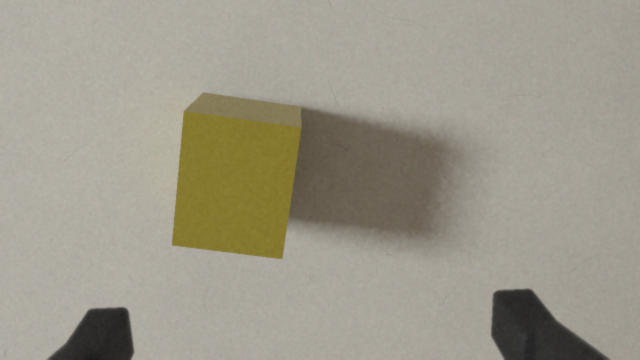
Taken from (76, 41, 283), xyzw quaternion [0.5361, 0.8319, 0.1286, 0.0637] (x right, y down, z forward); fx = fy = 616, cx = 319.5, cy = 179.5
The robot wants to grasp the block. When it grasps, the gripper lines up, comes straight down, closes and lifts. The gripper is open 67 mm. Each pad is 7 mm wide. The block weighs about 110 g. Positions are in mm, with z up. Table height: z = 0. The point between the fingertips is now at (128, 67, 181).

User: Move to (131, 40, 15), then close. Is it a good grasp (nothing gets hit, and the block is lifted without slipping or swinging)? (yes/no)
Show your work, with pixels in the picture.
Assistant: Open fingertips: (169, 119) and (321, 113)
Their height above the table: 15 mm
Way in: clear.
The fingers overlap it by 34 mm from their tips.
Width at the pads: 46 mm
Once gripped, the pads press on it about 5° from head-on.
Weight: about 110 g
Center of mass: (240, 171), 25 mm horizontally from the middle of where it's gripped
The pads can hold that.
Answer: yes

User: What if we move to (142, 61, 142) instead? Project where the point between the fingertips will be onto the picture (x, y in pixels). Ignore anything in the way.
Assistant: (263, 281)

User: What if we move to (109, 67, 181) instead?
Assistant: (354, 239)
